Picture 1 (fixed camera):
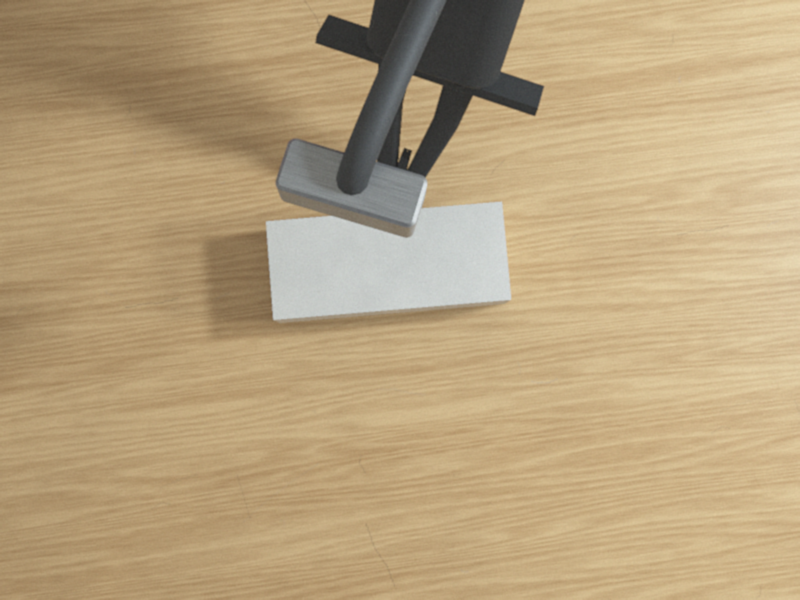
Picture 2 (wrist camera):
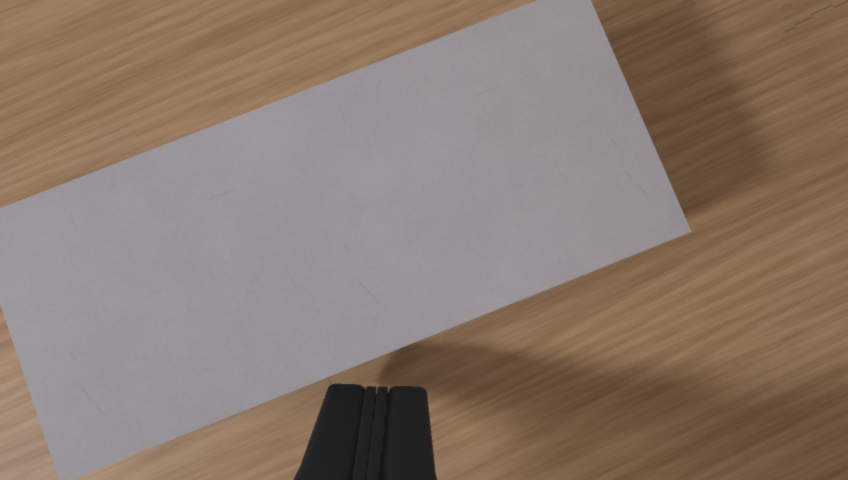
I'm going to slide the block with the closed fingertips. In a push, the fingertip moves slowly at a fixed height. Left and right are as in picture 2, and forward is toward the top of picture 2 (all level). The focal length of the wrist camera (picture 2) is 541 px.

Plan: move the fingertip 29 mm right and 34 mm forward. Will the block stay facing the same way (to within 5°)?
No.
